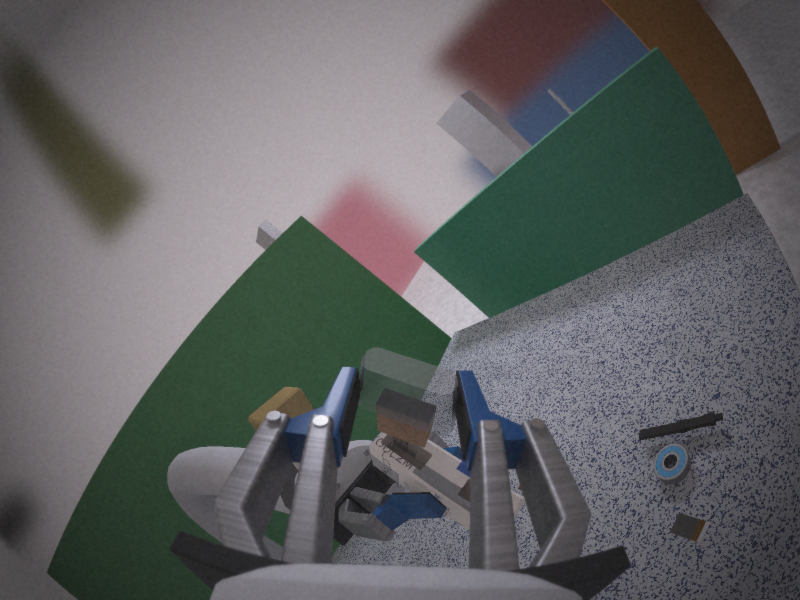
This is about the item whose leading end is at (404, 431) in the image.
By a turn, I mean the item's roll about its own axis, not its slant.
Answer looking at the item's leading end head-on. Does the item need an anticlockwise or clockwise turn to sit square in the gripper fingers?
clockwise

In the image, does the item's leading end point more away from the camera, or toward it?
away
